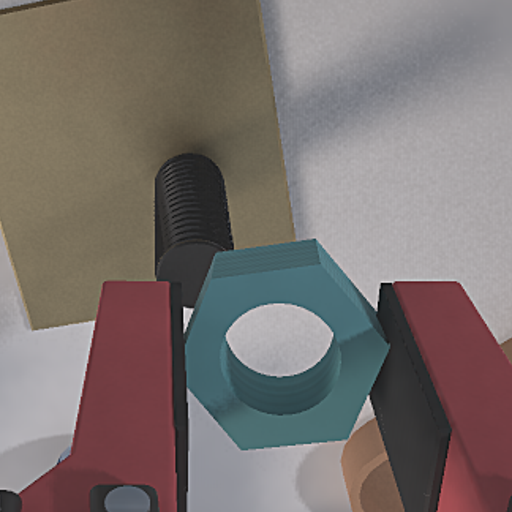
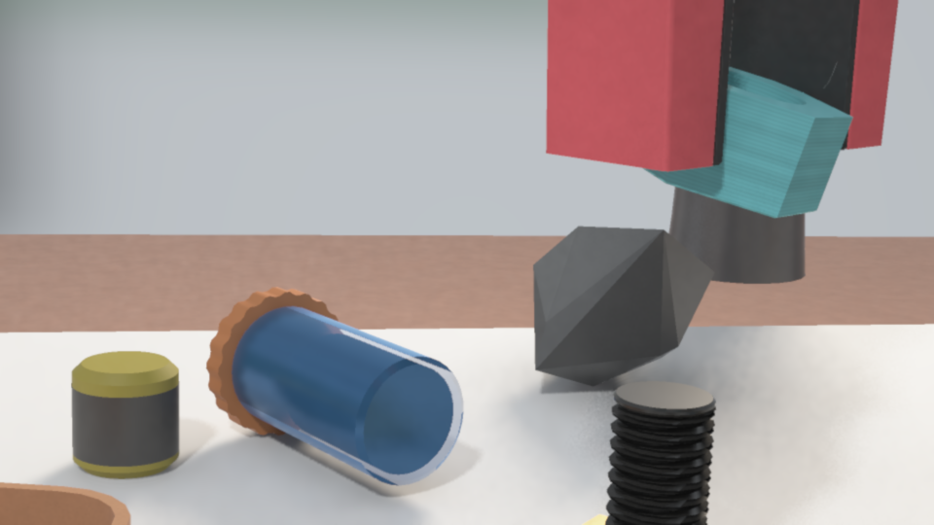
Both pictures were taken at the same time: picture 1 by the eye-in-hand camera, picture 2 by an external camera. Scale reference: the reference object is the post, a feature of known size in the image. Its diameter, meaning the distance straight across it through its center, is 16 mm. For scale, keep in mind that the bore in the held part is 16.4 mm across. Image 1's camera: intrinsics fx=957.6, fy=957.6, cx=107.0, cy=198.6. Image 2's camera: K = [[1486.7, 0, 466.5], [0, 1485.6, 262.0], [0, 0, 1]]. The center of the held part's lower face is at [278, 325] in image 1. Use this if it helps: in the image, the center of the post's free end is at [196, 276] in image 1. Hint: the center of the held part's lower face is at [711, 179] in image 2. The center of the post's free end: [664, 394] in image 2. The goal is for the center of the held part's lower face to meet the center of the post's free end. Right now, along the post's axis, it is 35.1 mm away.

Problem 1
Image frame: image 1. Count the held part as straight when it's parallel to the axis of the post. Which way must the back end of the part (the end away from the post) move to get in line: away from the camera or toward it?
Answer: Away from the camera

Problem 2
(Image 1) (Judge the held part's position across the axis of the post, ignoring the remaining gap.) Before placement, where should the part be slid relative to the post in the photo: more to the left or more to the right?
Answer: It should be slid more to the left.

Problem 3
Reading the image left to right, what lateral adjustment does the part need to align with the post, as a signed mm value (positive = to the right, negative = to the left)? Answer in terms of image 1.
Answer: -12.6 mm

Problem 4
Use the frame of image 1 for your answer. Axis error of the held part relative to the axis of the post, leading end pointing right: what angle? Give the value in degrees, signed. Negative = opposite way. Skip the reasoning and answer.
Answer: +4

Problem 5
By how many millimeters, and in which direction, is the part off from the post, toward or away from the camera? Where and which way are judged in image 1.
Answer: 11.4 mm toward the camera

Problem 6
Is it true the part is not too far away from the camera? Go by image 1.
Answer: Yes
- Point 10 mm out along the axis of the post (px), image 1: [198, 305]
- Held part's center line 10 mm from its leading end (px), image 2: [737, 109]
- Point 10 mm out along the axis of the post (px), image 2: [668, 330]
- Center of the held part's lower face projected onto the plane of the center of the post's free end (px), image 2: [694, 429]
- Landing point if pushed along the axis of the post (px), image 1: [256, 215]
